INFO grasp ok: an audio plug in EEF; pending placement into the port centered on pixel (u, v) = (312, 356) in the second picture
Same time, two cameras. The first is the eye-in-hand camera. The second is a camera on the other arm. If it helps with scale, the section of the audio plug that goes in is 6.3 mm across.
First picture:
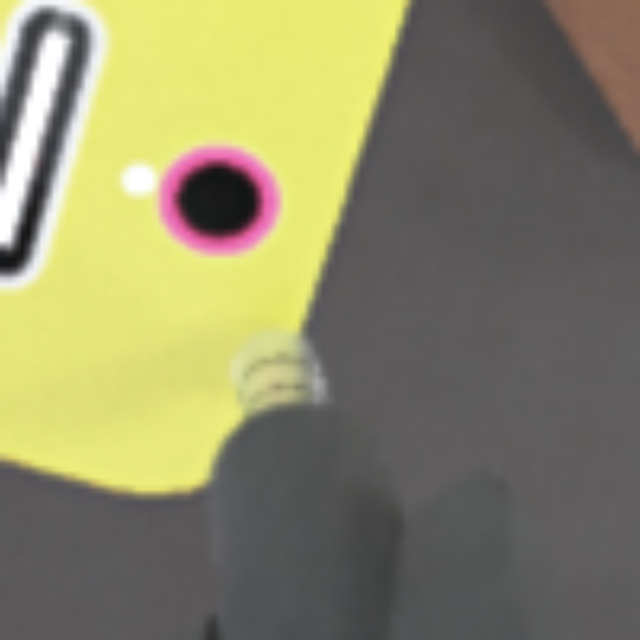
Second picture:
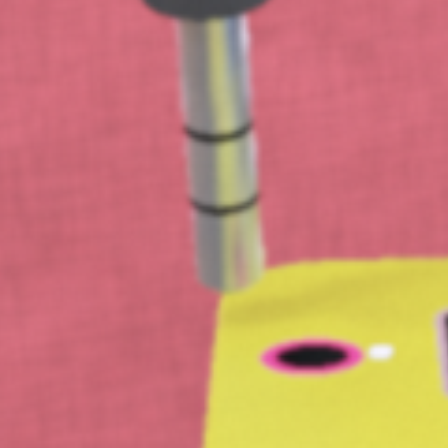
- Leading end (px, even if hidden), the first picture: (275, 365)
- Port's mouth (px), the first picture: (218, 200)
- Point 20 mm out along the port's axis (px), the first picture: (203, 314)
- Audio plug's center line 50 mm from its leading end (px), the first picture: (321, 594)
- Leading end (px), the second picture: (230, 281)
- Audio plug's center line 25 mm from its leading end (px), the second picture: (212, 42)
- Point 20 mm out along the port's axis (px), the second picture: (305, 144)
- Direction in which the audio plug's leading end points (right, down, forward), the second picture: [0.02, 0.86, 0.51]
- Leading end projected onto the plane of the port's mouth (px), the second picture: (232, 320)
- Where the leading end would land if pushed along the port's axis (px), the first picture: (276, 343)
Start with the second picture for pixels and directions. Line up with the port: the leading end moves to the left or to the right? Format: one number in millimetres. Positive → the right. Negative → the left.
7
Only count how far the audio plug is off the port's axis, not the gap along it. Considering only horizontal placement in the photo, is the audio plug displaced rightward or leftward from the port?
It's displaced leftward.
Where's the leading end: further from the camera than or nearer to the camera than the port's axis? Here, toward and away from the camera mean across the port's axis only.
Further
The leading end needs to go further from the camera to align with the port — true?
No
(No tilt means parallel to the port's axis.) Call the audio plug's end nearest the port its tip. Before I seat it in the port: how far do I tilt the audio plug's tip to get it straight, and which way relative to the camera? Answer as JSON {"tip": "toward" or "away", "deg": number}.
{"tip": "toward", "deg": 13}
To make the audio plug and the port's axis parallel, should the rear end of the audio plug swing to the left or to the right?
Right
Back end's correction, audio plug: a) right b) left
a
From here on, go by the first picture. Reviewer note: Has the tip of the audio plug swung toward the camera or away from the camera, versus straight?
The tip has swung 12° away from the camera.
